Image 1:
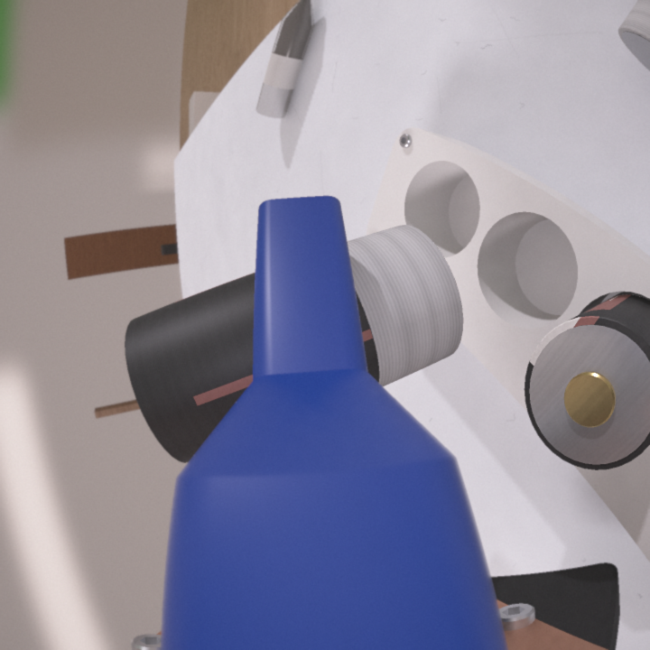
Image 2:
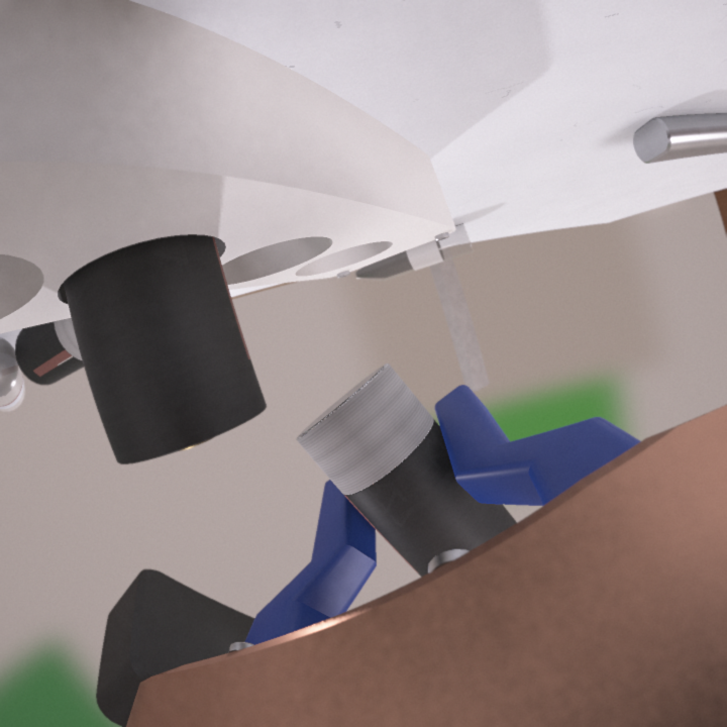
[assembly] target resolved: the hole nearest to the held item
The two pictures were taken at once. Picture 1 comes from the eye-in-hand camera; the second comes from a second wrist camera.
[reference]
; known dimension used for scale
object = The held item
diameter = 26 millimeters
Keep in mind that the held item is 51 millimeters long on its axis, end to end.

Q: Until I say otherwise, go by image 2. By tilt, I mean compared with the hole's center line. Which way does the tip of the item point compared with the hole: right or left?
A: Left
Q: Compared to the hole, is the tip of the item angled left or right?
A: Left.
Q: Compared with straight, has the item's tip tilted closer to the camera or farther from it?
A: Farther from the camera.
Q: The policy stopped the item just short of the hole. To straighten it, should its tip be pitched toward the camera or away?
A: Its tip should be pitched toward the camera.
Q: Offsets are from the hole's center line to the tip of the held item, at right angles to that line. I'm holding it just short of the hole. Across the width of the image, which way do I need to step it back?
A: To the left.
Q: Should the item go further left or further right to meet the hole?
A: left
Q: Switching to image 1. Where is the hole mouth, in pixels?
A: (524, 270)
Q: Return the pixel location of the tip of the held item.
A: (421, 291)
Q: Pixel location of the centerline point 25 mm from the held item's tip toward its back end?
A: (295, 339)
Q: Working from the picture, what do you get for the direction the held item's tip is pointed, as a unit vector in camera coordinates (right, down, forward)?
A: [0.92, -0.35, 0.18]
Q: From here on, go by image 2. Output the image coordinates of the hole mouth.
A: (269, 262)
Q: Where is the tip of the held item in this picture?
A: (341, 400)
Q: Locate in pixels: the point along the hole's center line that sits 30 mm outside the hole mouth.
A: (311, 393)
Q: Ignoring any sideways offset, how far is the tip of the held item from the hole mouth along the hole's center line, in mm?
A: 33.3 mm
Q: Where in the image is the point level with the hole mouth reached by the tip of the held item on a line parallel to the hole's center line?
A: (294, 254)
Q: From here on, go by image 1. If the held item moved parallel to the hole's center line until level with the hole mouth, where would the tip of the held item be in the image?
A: (506, 278)
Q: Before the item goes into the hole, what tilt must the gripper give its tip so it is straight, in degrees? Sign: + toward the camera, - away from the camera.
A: -20°
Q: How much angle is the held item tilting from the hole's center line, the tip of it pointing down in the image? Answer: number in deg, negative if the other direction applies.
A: -11
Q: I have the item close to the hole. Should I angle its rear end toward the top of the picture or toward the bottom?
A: Top
